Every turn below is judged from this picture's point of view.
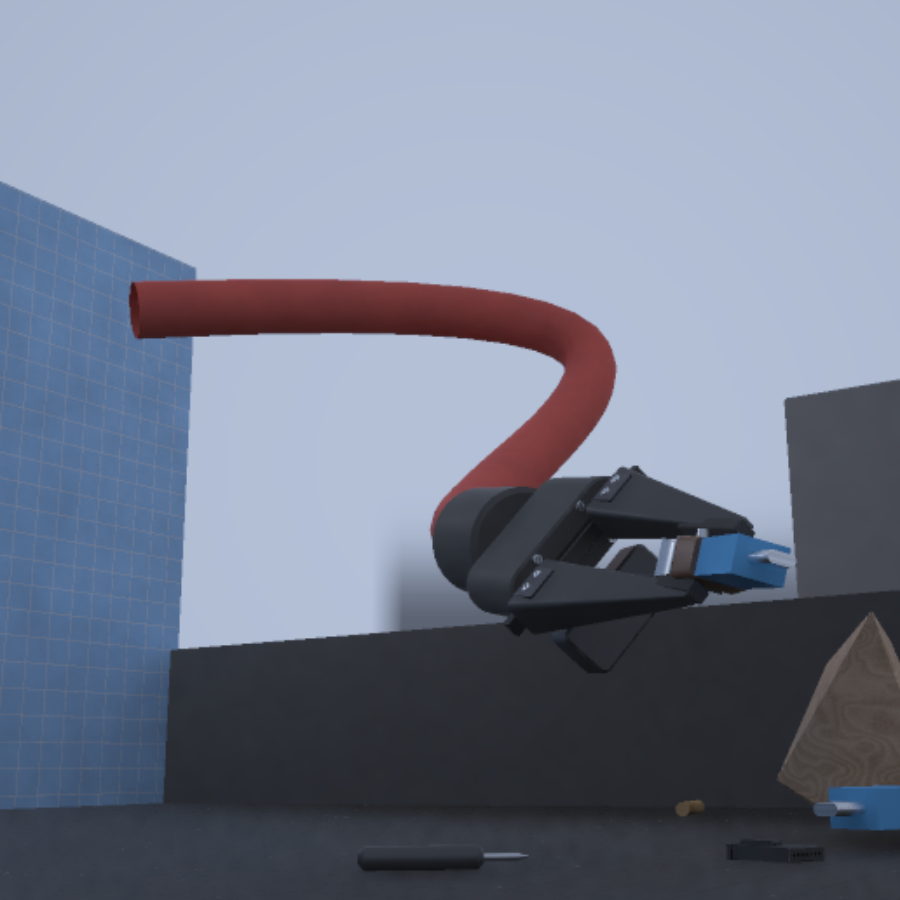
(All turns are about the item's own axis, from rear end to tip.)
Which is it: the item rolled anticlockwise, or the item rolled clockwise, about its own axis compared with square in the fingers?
Anticlockwise
